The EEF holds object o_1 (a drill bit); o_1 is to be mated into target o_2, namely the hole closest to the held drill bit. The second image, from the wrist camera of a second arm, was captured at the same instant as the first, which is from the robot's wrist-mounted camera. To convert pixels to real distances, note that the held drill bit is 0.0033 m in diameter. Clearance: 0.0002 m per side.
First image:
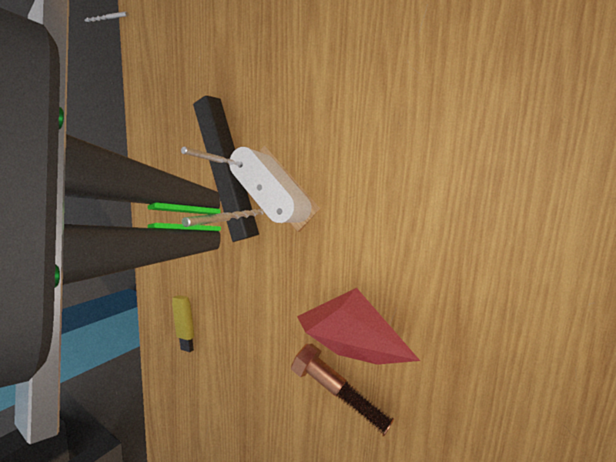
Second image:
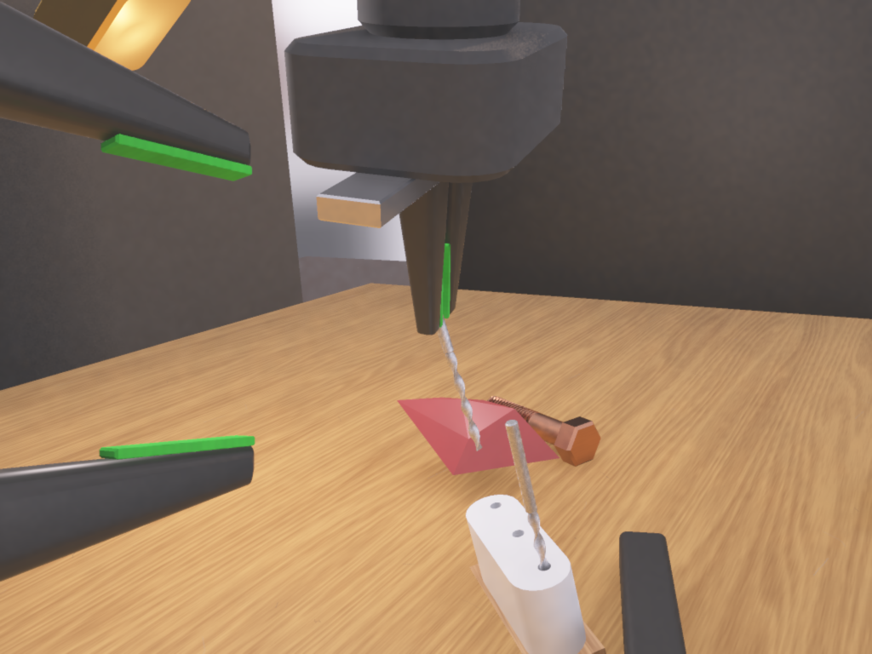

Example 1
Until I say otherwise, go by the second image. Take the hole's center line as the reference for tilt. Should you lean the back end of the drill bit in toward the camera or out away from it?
toward
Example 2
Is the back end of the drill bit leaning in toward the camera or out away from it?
away
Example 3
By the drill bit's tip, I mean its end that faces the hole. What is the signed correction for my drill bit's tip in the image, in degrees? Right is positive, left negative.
-3°
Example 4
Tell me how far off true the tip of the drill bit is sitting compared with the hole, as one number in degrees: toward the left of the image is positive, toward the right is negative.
-3°
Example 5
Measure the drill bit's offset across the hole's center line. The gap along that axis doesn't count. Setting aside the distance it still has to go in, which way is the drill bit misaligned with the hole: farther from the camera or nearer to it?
Farther
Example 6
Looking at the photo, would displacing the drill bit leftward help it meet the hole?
No
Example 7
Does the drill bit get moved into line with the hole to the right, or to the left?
right
